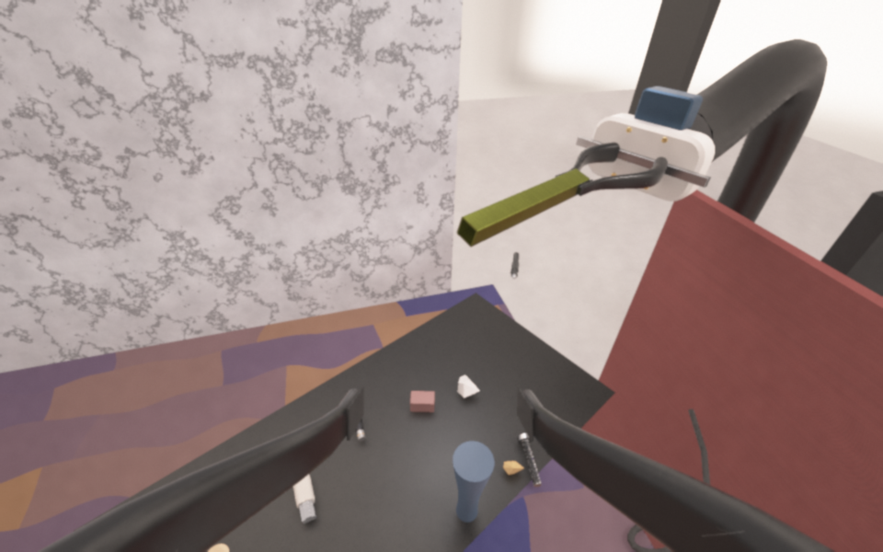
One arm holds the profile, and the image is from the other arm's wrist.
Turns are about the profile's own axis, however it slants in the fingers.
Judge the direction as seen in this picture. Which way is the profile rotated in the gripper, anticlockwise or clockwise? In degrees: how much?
15 deg clockwise

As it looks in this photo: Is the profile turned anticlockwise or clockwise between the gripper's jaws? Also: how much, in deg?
15 deg clockwise

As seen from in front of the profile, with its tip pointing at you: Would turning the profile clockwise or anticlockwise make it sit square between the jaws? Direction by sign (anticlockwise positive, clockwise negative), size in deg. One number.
+15
